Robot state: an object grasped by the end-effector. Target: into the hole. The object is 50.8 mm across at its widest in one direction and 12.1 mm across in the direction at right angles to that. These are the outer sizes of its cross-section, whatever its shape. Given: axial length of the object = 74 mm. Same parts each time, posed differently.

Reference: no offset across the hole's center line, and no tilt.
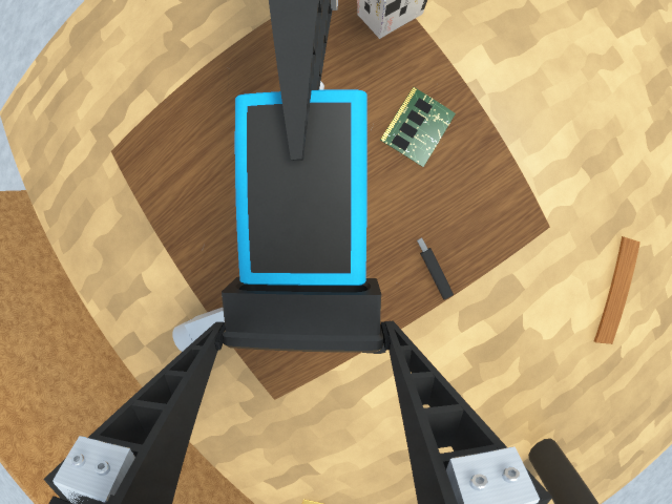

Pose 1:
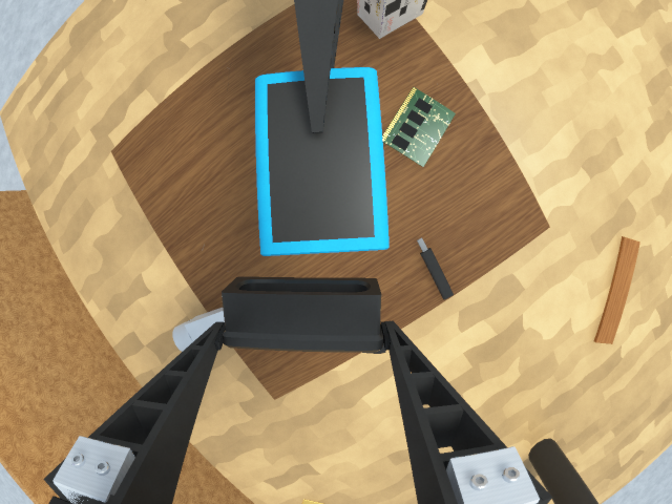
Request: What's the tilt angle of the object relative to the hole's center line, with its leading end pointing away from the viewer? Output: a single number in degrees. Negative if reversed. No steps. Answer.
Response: -8
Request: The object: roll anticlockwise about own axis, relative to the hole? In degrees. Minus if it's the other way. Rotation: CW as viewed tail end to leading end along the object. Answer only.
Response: 1
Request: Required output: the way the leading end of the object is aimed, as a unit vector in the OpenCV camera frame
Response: [0.05, 1.00, 0.07]

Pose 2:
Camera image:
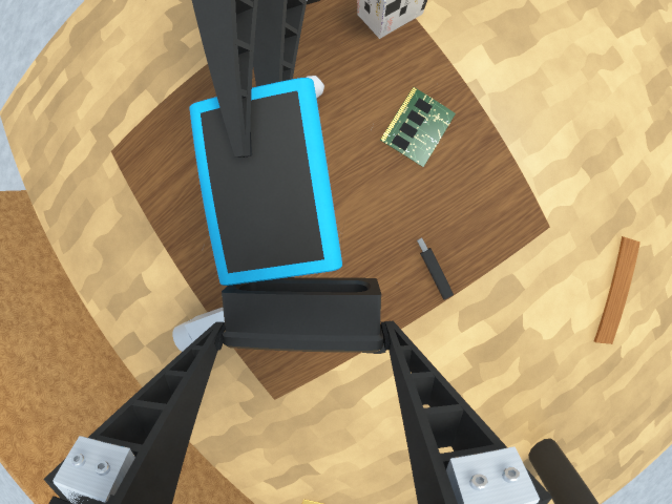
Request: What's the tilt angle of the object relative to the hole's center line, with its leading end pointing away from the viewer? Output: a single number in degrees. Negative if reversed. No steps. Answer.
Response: -2
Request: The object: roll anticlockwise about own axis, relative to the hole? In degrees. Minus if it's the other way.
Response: 0
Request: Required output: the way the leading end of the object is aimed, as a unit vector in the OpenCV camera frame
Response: [0.15, 0.97, 0.20]

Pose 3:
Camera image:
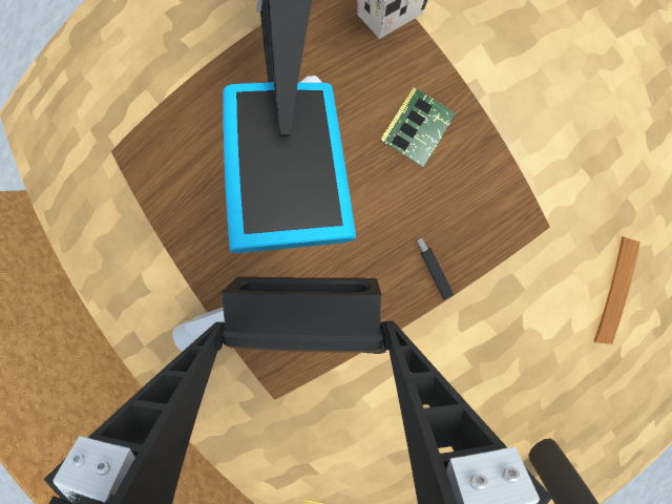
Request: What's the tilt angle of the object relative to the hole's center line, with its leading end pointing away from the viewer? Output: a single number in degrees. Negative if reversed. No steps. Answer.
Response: -20
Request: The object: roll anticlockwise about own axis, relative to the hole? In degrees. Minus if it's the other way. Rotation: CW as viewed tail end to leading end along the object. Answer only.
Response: 17
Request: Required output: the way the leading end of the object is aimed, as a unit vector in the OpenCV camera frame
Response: [0.14, 0.98, -0.14]

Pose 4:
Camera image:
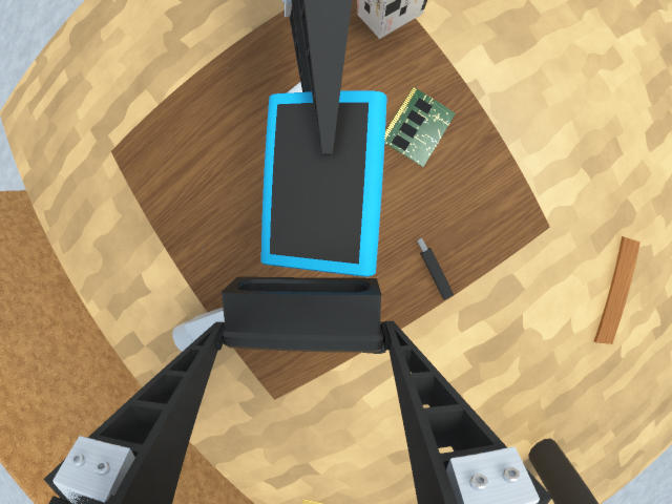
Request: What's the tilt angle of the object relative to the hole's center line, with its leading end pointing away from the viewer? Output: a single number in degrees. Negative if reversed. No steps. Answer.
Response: -2
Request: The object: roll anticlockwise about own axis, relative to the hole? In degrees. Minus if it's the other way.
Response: -13
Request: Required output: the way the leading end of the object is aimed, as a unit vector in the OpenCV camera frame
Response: [-0.06, 0.98, 0.17]

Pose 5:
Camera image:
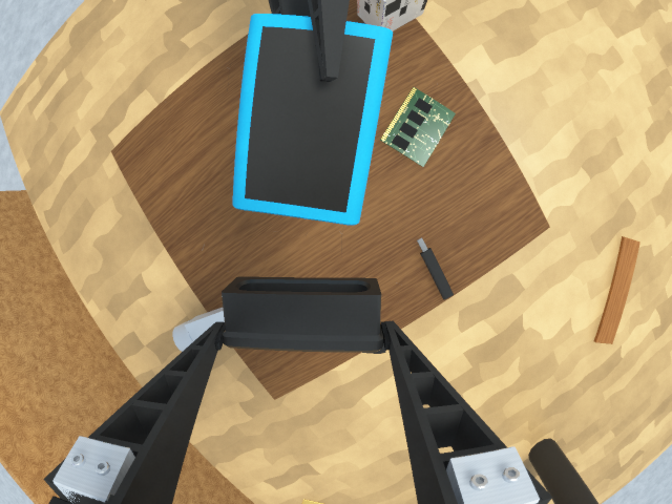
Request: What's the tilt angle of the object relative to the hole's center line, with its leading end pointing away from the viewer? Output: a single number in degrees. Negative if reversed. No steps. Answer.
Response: 15
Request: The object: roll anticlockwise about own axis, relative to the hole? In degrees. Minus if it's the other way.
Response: 1
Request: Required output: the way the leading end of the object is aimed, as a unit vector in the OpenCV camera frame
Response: [-0.15, 0.89, 0.43]
